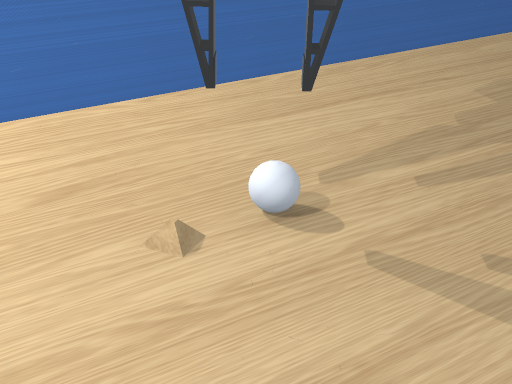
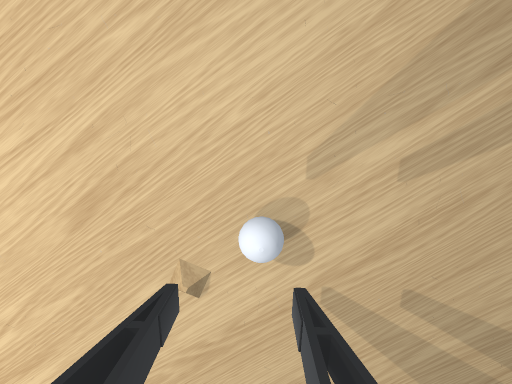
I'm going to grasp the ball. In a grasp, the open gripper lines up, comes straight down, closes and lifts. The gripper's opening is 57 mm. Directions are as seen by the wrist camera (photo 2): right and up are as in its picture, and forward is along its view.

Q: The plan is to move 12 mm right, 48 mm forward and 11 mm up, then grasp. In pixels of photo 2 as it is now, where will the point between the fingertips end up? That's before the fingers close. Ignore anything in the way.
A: [258, 252]

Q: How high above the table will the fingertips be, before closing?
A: 41 mm

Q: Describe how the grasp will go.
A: The fingers miss it, and close on air.

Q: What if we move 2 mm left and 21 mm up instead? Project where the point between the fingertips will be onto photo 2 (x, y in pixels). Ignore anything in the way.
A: [231, 258]

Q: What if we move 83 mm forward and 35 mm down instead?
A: [244, 294]
